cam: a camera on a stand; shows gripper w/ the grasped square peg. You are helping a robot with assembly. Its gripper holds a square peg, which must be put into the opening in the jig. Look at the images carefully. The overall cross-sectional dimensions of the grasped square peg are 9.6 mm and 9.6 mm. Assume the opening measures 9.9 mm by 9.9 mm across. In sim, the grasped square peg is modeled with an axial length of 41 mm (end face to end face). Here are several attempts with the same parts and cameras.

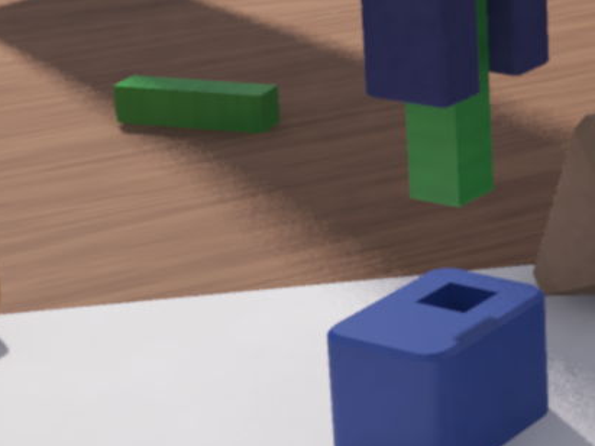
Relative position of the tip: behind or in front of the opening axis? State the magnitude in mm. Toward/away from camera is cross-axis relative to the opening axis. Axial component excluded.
0.0 mm
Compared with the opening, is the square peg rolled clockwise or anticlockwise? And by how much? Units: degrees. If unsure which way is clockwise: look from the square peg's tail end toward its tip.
0.0 degrees
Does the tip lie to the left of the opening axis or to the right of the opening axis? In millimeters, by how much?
0.0 mm

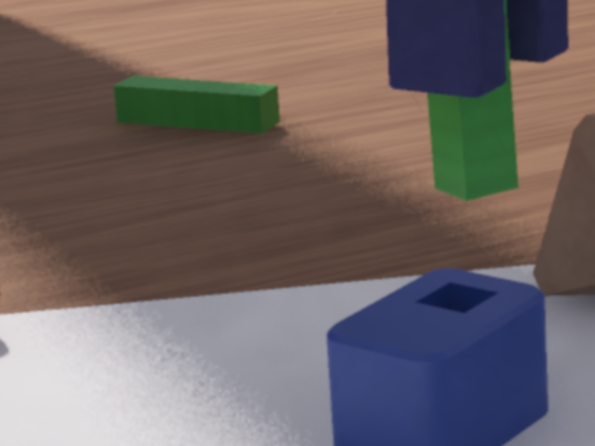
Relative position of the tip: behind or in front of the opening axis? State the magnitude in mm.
In front, 6.6 mm
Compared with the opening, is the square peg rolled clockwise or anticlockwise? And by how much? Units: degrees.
Clockwise, 22.8 degrees
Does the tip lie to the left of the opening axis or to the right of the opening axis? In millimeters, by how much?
Right, 3.9 mm

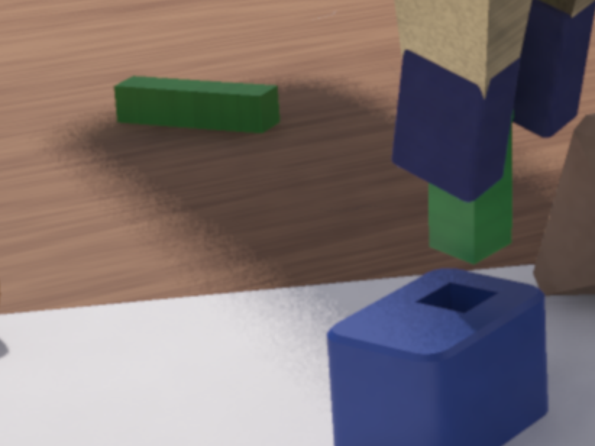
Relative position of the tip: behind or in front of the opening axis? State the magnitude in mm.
Behind, 3.6 mm
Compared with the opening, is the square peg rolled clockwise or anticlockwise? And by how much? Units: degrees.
Clockwise, 5.8 degrees
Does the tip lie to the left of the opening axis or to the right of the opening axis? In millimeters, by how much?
Right, 2.6 mm

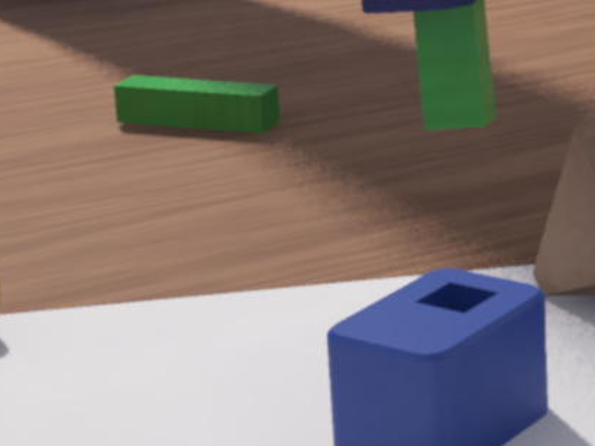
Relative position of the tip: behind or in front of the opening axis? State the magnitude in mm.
In front, 1.4 mm
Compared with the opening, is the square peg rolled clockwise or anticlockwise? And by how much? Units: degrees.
Anticlockwise, 24.5 degrees
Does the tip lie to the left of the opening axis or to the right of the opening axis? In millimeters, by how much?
Right, 1.9 mm

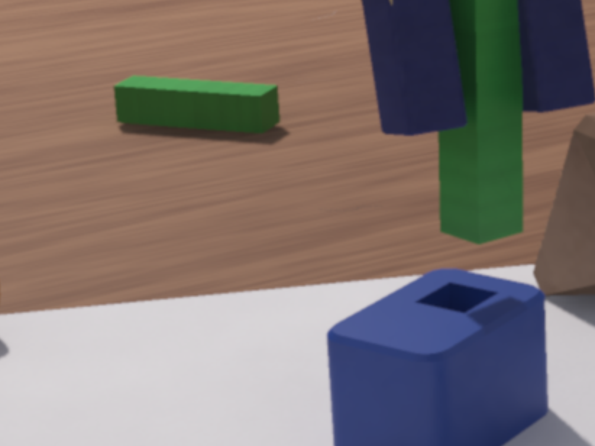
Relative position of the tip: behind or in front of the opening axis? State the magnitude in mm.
Behind, 1.3 mm
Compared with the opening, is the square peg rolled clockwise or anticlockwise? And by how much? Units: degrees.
Clockwise, 14.1 degrees
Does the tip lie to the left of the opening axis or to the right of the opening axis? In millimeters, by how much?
Right, 4.5 mm

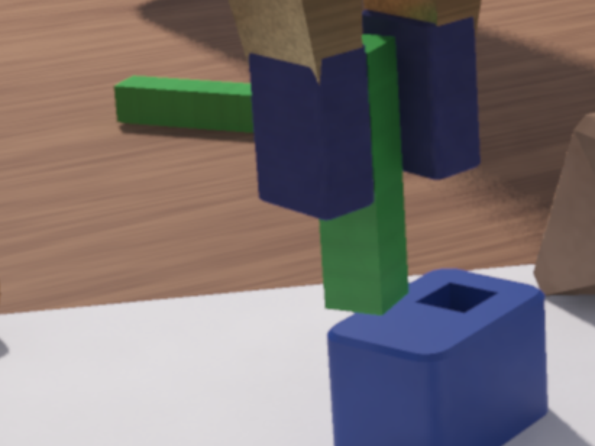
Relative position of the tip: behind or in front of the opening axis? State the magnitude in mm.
In front, 18.3 mm
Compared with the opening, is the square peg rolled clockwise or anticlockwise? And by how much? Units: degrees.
Anticlockwise, 11.9 degrees
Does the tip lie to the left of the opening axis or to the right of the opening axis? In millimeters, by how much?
Left, 14.1 mm

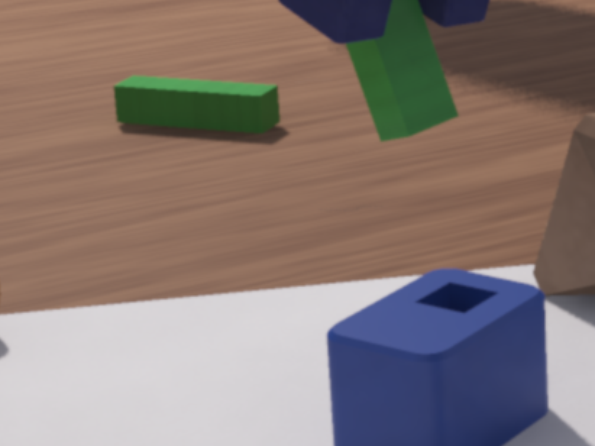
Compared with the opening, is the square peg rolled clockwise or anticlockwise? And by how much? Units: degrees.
Clockwise, 20.6 degrees
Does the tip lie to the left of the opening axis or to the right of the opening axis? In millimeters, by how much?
Left, 4.7 mm

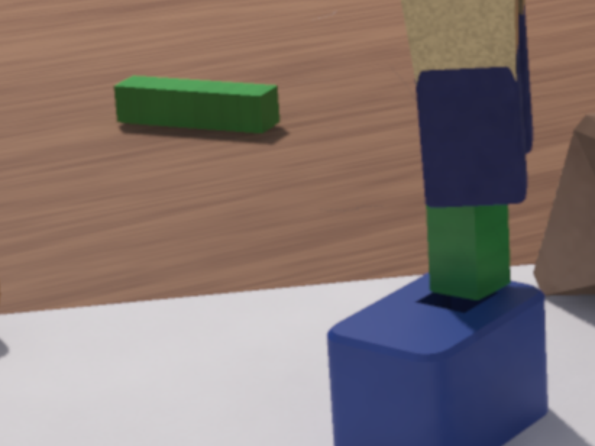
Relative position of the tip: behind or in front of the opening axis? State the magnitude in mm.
Behind, 2.9 mm
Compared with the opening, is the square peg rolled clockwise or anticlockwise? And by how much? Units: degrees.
0.0 degrees
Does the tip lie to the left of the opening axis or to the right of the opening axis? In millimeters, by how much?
Right, 2.3 mm
